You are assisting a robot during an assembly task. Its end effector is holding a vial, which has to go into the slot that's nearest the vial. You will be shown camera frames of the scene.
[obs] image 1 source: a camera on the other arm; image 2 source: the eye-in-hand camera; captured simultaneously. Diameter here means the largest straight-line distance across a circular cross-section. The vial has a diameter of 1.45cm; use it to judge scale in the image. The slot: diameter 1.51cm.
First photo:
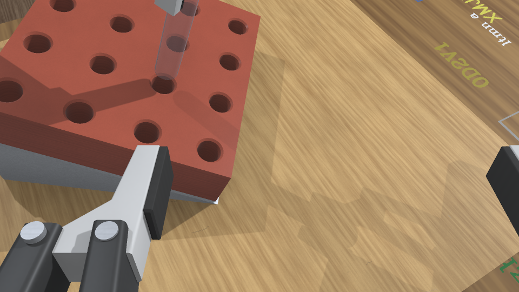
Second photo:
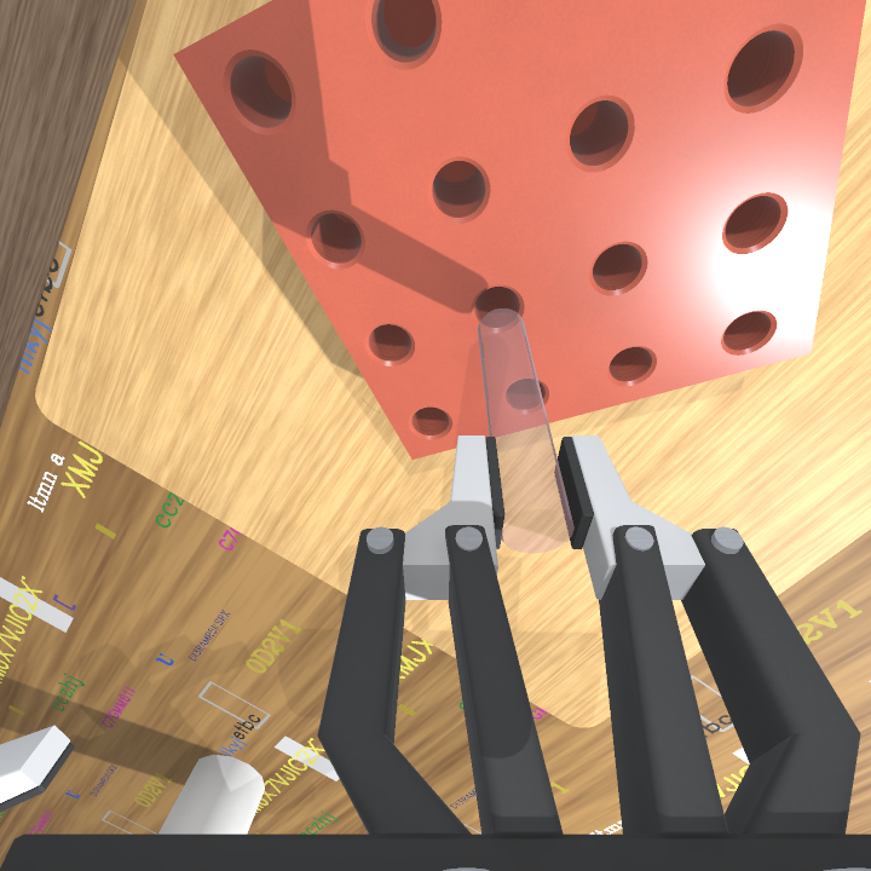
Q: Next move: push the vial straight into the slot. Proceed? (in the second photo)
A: Yes. It's lined up and straight, so guide it straight in.
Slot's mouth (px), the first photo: (163, 83)
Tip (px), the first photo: (166, 71)
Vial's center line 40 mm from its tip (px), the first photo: (177, 25)
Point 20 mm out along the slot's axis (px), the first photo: (168, 63)
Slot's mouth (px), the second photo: (497, 309)
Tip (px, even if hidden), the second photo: (500, 327)
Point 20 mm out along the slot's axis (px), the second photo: (503, 342)
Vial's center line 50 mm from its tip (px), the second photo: (519, 435)
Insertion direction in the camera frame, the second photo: [0.00, -0.68, 0.73]
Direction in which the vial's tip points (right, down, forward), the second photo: [0.00, -0.68, 0.73]
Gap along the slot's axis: 12 mm
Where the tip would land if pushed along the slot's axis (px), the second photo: (497, 309)
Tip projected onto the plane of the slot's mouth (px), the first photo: (163, 83)
